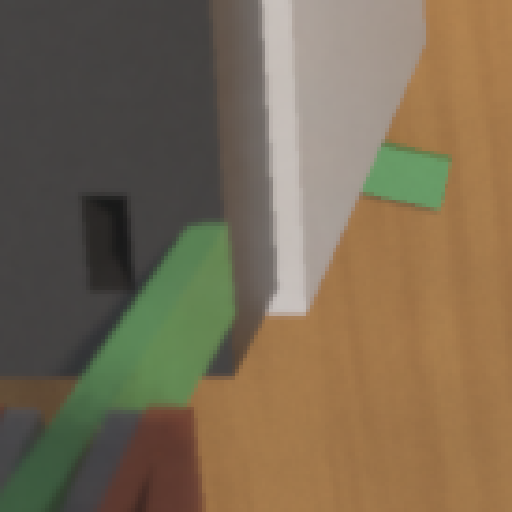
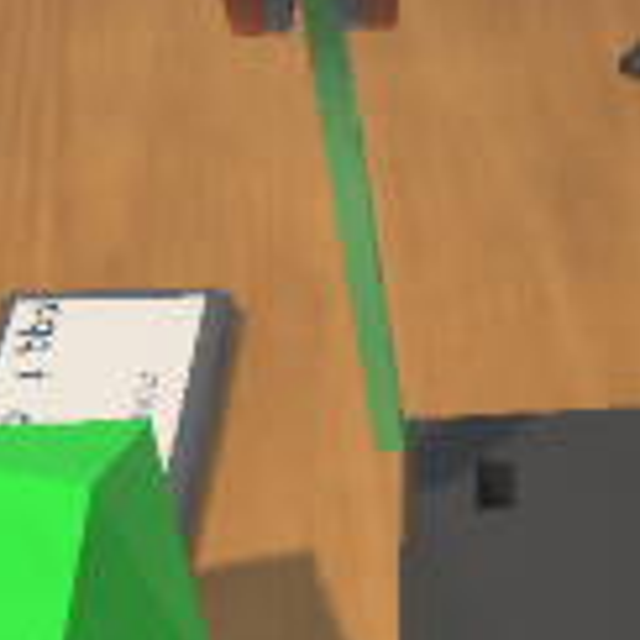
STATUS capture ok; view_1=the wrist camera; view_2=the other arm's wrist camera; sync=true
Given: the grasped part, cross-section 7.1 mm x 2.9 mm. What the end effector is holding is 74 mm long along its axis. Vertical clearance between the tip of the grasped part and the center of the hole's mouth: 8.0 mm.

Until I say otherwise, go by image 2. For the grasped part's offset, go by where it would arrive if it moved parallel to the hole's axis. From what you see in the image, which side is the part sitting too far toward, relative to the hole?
The left

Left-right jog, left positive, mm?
-9.9 mm
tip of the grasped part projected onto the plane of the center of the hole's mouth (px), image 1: [231, 238]
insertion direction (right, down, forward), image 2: [0.04, 0.67, 0.74]
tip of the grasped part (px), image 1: [212, 270]
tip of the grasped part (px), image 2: [388, 427]

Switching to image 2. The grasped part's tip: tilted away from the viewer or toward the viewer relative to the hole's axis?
away
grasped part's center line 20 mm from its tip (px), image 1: [161, 352]
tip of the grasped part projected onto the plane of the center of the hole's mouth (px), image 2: [396, 492]
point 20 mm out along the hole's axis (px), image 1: [40, 332]
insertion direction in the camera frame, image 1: [-0.01, -0.33, 0.94]
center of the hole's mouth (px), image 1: [107, 244]
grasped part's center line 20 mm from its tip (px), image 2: [361, 255]
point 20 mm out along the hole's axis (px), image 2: [482, 314]
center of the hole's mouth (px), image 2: [495, 483]

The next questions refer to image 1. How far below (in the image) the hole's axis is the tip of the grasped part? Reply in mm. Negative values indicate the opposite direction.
-0.5

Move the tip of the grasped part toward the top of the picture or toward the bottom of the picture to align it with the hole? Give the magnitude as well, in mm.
0.5 mm down
